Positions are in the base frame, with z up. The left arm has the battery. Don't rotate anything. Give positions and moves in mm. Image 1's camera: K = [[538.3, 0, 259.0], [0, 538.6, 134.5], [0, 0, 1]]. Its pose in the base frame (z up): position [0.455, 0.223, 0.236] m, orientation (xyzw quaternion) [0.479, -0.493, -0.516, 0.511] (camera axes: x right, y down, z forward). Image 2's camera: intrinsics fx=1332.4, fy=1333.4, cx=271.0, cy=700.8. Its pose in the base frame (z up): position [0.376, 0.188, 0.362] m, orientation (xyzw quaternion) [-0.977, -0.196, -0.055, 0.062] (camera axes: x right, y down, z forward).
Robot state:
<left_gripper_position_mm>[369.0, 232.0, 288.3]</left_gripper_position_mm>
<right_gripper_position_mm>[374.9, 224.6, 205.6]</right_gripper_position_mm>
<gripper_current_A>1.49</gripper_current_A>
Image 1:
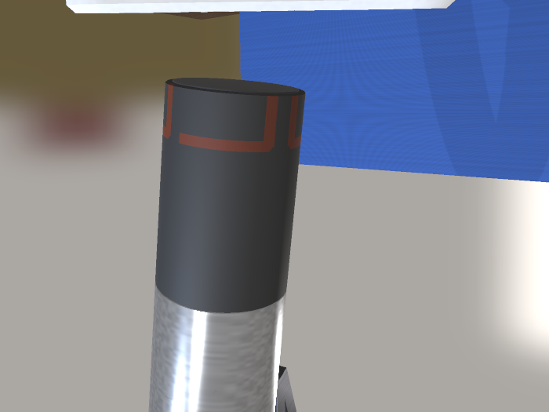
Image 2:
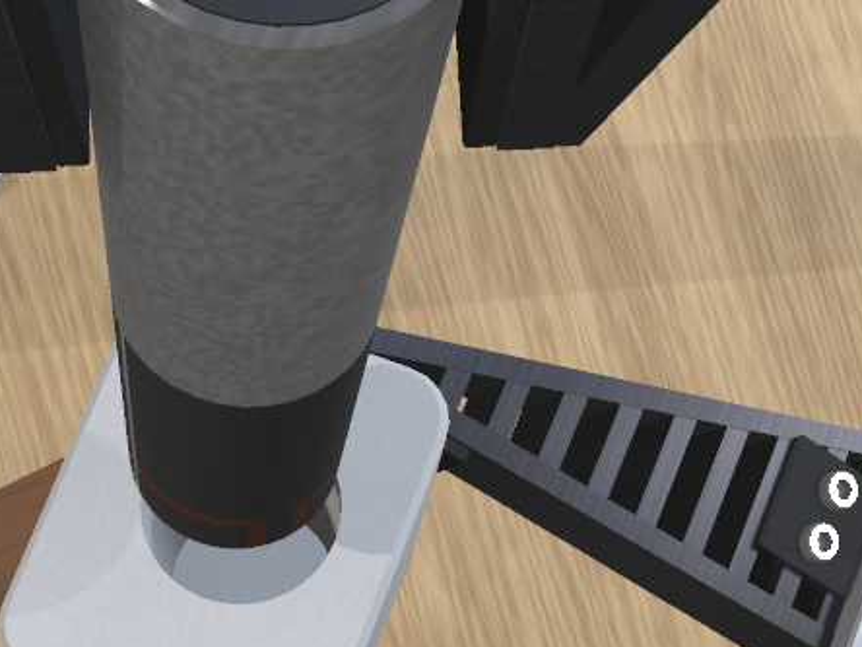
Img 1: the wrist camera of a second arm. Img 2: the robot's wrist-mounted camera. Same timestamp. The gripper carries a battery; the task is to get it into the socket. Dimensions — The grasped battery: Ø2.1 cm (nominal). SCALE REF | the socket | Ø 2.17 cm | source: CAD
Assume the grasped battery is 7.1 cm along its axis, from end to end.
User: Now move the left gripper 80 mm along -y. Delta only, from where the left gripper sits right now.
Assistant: [0.0, -80.0, 0.0]
